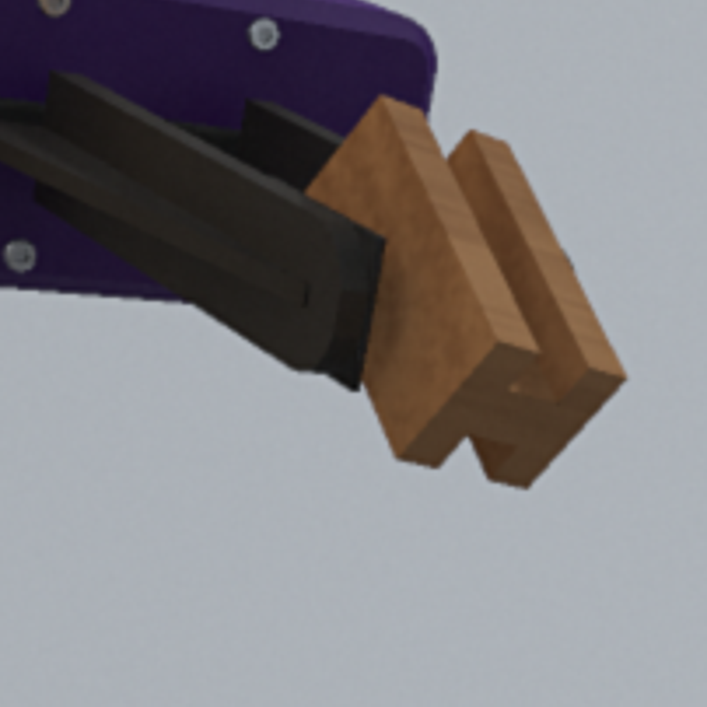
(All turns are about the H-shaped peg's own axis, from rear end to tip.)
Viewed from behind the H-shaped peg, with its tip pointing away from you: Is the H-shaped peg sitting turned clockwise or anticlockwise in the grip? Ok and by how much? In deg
13° anticlockwise
